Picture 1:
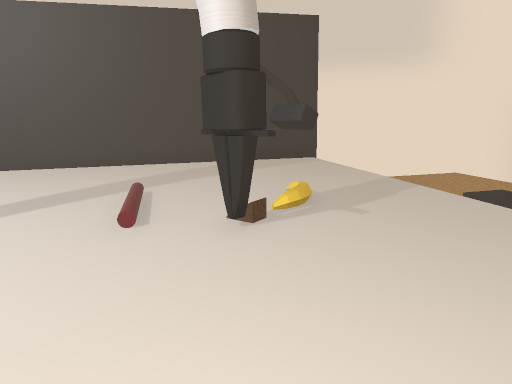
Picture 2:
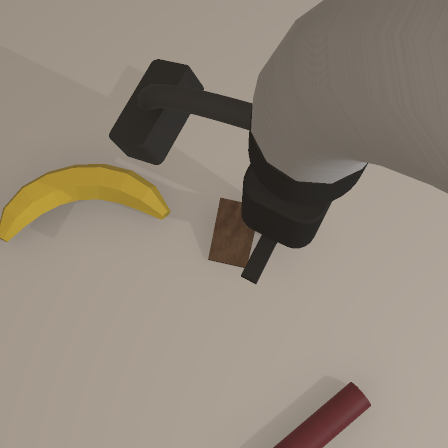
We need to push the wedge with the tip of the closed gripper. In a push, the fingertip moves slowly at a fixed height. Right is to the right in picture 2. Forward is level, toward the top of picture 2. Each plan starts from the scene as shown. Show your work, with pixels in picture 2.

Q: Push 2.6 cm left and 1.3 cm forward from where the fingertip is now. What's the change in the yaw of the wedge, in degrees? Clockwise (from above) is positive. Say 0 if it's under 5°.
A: Center of mass: [235, 227]
Path: [282, 228] to [248, 211]
Looking along the push, its line passes 1.5 cm right of the center of mass.
Pushing on the right turns it counterclockwise.
Answer: -29

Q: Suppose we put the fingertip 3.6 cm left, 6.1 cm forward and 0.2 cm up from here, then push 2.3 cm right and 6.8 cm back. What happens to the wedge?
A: Center of mass: [235, 227]
Path: [235, 152] to [266, 236]
Looking along the push, its line passes 2.0 cm left of the center of mass.
Pushing on the left turns it clockwise.
Answer: It slides, and turns clockwise by about 50° (seen from above).
